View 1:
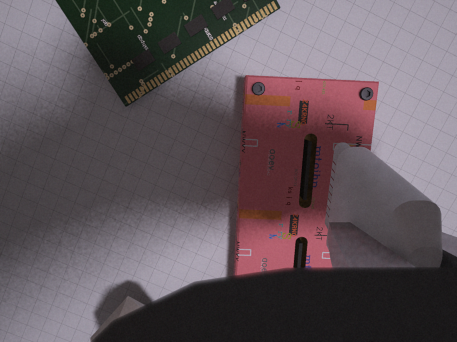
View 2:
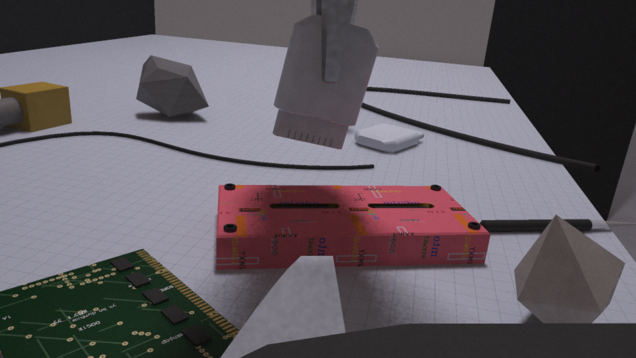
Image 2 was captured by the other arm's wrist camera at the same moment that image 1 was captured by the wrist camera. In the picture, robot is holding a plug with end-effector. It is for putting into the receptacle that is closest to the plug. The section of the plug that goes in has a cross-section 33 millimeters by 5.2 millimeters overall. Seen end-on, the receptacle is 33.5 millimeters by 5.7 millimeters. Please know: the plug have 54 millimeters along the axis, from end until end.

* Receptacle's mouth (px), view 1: (307, 171)
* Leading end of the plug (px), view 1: (336, 186)
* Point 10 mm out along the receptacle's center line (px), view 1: (313, 175)
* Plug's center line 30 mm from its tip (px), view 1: (369, 233)
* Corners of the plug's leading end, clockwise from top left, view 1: (334, 143), (350, 143), (337, 226), (324, 226)
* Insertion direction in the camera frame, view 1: [-0.01, -0.18, 0.98]
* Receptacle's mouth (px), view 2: (304, 205)
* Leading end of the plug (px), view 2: (307, 141)
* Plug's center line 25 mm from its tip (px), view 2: (322, 87)
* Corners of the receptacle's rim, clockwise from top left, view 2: (269, 203), (338, 203), (340, 208), (270, 208)
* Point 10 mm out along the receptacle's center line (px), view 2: (306, 186)
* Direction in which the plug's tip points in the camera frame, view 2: [-0.27, 0.92, 0.30]
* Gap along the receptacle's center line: 31 mm
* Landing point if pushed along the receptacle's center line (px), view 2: (303, 203)
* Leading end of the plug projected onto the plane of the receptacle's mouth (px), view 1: (313, 171)

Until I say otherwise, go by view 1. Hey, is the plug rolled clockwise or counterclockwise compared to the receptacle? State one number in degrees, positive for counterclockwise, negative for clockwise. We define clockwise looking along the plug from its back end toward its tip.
+2

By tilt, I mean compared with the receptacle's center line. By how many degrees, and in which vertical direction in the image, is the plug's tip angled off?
12° up

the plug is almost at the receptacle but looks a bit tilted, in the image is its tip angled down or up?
its tip is angled up.

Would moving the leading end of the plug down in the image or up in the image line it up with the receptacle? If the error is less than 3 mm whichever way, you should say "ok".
ok
